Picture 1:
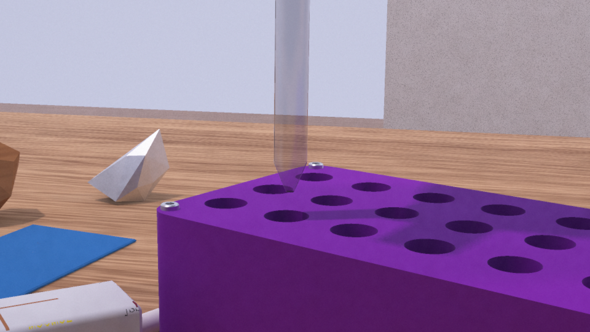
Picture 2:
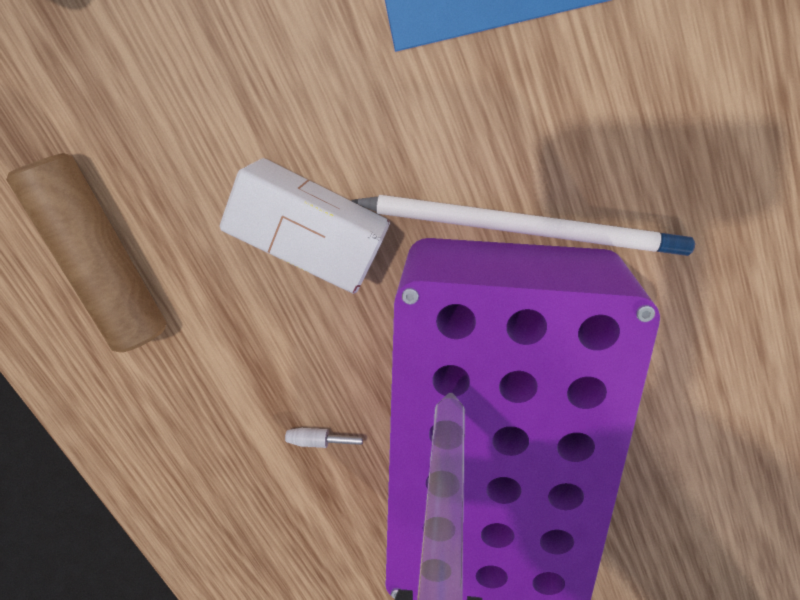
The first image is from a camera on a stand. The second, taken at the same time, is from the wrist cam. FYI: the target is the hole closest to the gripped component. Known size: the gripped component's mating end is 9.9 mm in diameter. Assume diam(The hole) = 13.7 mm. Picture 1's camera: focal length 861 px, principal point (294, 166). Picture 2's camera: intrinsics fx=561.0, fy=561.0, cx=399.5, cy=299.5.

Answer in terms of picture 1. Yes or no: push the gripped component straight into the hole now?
Yes. It's lined up and straight, so guide it straight in.
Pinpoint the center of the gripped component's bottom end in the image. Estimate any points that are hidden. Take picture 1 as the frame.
(289, 191)
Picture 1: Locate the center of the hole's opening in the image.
(286, 215)
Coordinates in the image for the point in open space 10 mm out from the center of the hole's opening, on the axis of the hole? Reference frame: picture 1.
(286, 183)
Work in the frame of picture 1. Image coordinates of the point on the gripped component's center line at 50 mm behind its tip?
(292, 22)
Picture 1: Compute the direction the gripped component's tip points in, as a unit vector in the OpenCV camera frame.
[-0.01, 0.98, 0.22]
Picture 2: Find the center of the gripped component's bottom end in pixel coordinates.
(450, 395)
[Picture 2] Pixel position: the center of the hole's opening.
(451, 381)
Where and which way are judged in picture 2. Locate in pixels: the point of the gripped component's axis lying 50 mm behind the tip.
(445, 499)
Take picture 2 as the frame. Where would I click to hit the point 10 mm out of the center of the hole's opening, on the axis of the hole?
(450, 396)
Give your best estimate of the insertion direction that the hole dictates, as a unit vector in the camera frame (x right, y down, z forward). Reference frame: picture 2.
[0.11, -0.40, 0.91]
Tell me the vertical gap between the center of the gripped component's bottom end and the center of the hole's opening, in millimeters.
7.7 mm
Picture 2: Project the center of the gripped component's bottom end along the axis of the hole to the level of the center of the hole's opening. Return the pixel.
(451, 383)
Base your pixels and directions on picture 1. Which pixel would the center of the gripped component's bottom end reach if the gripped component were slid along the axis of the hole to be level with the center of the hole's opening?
(289, 216)
